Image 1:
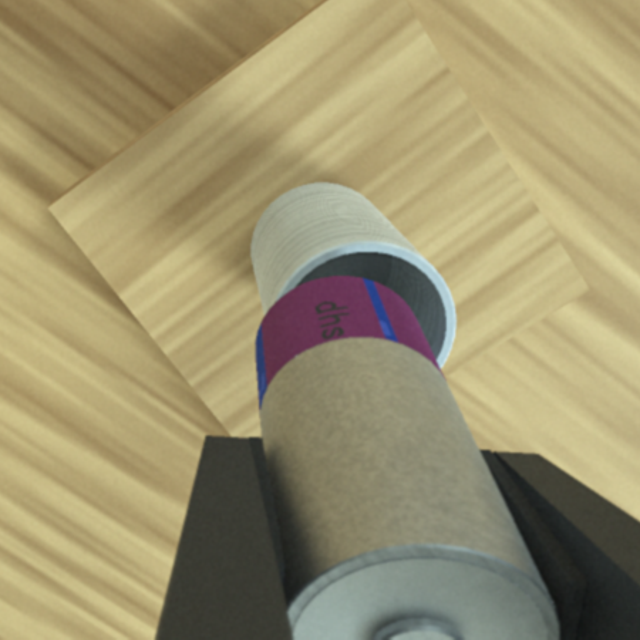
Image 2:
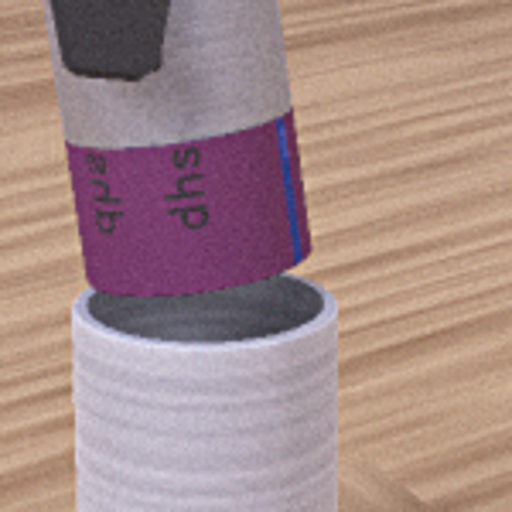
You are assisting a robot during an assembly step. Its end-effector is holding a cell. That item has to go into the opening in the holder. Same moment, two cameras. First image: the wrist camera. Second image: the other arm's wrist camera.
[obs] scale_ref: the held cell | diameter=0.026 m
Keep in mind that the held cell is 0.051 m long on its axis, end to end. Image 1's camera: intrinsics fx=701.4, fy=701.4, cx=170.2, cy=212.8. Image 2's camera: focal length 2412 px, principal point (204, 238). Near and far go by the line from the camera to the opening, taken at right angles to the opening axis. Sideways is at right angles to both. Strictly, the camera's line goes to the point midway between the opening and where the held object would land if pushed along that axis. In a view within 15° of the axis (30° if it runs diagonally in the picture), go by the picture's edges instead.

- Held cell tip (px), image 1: (336, 346)
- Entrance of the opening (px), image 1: (362, 329)
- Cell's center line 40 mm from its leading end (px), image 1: (392, 558)
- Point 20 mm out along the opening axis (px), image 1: (396, 392)
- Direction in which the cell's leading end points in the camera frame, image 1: [0.07, -0.39, 0.92]
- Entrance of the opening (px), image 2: (205, 302)
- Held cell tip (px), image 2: (199, 266)
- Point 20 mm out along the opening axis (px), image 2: (203, 130)
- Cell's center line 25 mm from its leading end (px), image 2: (168, 51)
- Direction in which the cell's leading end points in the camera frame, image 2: [0.14, 0.96, 0.23]
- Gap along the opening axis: 2.8 mm
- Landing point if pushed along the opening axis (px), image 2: (200, 289)
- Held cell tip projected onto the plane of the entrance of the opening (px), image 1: (333, 339)
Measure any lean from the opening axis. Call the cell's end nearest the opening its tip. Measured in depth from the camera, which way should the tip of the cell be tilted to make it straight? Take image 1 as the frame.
Away from the camera
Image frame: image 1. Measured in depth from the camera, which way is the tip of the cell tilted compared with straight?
Toward the camera
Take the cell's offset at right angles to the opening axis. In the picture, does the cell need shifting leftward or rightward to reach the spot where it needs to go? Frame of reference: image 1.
It needs shifting rightward.
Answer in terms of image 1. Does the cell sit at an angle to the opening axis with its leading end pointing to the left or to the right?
Right
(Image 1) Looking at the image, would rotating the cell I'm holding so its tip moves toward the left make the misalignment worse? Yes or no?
No
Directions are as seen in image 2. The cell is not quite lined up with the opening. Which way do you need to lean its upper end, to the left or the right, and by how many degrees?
To the right, 8°
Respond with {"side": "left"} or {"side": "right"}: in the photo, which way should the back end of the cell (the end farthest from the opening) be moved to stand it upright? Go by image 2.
{"side": "right"}
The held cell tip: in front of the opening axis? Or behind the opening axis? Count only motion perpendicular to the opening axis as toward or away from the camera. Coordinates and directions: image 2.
Behind
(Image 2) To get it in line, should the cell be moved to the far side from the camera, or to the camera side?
To the camera side, 4.9 mm.
